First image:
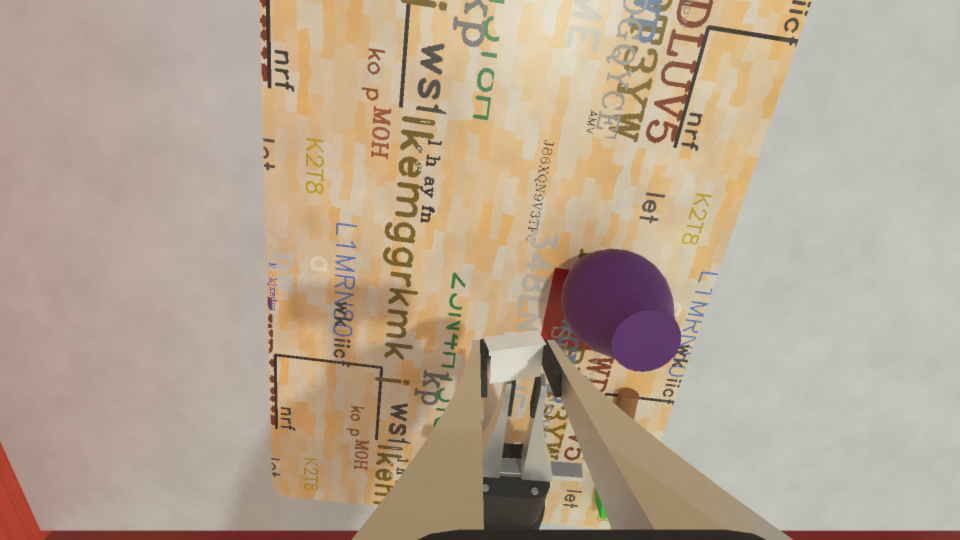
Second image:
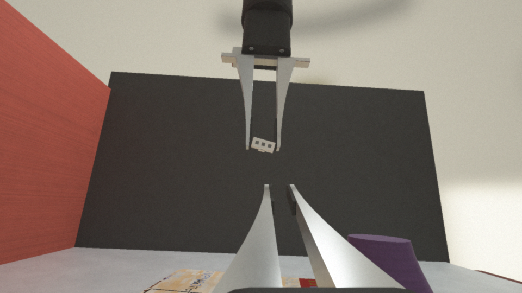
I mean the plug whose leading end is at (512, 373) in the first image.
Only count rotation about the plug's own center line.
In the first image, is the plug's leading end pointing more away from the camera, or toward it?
Away

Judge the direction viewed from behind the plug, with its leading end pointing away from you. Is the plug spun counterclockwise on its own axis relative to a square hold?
Yes

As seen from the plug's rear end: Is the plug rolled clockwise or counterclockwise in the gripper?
Counterclockwise

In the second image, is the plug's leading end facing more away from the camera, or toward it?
Toward

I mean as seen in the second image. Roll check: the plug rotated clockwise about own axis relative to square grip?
Yes

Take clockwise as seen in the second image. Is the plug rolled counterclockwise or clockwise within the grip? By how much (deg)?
Clockwise, 12 deg
